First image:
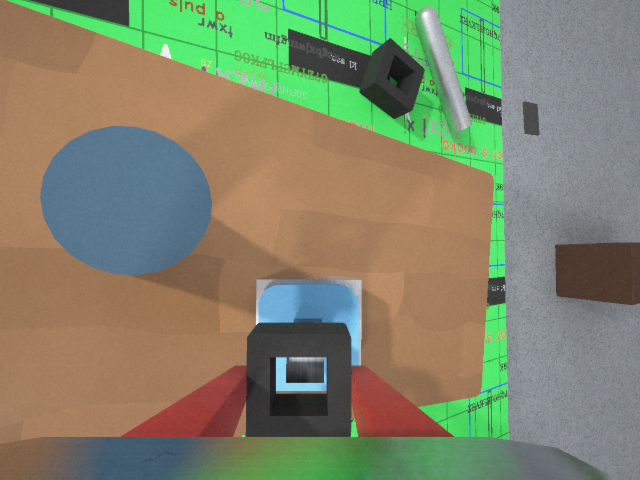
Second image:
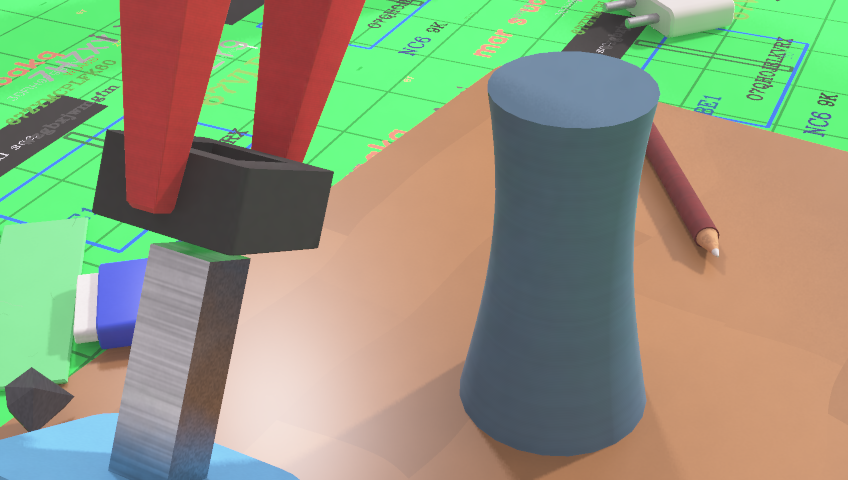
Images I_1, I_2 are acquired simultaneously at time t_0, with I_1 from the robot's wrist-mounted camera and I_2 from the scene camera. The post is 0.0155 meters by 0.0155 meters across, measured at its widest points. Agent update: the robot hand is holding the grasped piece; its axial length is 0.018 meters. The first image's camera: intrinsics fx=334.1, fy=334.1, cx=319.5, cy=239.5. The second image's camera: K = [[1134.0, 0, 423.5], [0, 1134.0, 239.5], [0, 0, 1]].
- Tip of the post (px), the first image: (305,364)
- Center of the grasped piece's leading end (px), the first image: (301,368)
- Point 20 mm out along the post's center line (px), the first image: (303,384)
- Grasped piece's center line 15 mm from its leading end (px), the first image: (299,383)
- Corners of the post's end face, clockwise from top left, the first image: (286,345), (324,345), (323,383), (286,383)
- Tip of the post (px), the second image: (201,250)
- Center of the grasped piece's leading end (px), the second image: (208,231)
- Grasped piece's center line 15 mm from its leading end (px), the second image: (222,163)
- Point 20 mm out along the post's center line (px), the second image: (219,160)
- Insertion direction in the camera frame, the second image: [-0.21, 0.97, 0.13]
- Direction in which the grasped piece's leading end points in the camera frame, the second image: [-0.21, 0.97, 0.13]
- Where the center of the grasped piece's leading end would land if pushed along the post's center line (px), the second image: (205,250)
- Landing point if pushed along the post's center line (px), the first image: (301,364)

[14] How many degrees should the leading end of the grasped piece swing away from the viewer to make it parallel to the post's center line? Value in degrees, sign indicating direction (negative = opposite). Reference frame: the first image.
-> 0

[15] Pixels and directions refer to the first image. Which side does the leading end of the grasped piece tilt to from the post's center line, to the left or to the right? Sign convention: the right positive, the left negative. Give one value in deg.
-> 0

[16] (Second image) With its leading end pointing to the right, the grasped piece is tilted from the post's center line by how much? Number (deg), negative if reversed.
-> 0

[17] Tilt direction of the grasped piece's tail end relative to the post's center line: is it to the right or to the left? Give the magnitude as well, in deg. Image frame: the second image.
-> 0°
